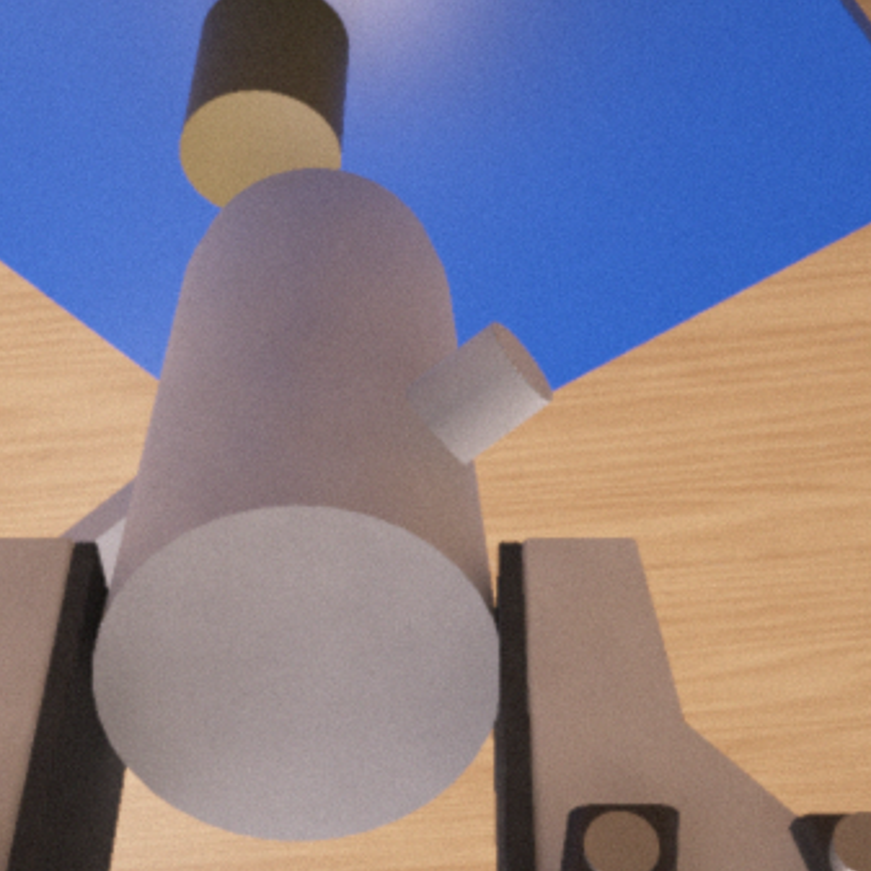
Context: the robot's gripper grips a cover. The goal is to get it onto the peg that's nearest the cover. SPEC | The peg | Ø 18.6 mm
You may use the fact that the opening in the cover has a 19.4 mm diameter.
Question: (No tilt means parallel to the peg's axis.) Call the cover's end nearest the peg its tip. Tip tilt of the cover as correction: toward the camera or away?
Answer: As correction, the tip should be tilted 19.9° toward the camera.

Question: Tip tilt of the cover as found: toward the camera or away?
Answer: As found, the tip is tilted 19.9° away from the camera.

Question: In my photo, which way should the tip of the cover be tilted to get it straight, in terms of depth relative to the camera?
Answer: Toward the camera

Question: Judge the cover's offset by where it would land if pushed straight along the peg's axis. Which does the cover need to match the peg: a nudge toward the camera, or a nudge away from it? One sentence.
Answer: It needs a nudge toward the camera.

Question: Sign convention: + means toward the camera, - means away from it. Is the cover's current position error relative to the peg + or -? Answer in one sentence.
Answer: The error is -.

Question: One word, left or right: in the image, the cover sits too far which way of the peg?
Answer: right

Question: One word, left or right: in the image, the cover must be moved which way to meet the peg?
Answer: left

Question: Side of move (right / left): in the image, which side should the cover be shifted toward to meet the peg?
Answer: Left
